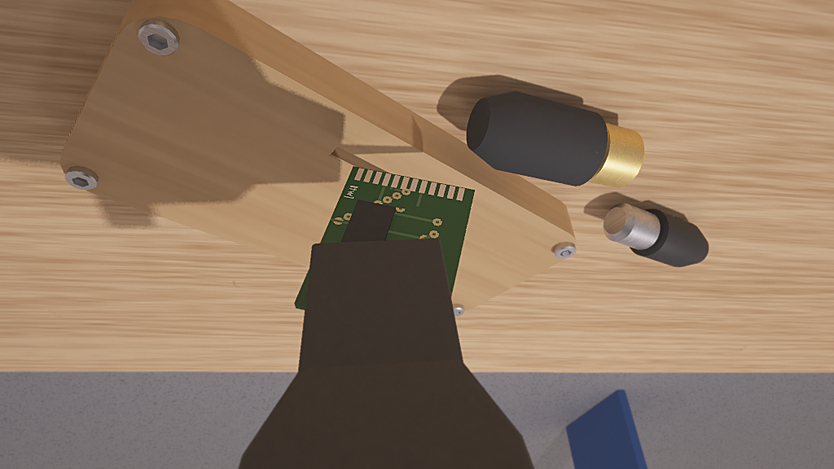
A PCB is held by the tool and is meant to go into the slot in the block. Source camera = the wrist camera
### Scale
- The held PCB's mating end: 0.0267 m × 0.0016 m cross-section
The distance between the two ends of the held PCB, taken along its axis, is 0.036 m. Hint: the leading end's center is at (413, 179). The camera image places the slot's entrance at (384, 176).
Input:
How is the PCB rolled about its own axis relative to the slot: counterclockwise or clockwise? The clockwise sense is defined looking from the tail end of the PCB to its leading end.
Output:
counterclockwise

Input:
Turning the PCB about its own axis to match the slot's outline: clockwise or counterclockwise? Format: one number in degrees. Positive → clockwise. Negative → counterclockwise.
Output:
39

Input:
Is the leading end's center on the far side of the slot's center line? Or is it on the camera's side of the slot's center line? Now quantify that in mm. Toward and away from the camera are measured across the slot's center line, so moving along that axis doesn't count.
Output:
8.4 mm to the camera's side

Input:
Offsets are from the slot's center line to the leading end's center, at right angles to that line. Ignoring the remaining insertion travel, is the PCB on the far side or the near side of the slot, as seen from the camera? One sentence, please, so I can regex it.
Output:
It is on the near side.

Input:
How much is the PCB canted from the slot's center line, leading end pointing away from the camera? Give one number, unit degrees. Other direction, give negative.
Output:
4

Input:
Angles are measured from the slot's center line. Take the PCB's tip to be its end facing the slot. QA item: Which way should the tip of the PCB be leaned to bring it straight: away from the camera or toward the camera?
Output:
The tip should be leaned 4° toward the camera.

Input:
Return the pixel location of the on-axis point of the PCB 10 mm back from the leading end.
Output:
(402, 214)

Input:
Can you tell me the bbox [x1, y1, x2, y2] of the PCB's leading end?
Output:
[353, 165, 475, 194]

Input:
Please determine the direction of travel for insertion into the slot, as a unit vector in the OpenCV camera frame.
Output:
[-0.06, -0.82, 0.57]

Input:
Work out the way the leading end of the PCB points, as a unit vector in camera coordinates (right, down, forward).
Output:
[0.22, -0.75, 0.62]

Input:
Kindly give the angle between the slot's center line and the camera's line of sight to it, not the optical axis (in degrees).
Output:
49

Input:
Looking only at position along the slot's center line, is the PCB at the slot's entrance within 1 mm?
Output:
no

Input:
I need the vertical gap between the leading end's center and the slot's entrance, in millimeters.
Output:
8.6

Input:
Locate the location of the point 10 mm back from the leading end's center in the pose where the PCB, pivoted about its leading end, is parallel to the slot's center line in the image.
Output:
(416, 217)

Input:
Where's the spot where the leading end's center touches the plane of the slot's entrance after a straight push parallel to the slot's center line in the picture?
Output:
(411, 150)

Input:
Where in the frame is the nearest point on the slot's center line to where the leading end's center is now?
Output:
(385, 205)
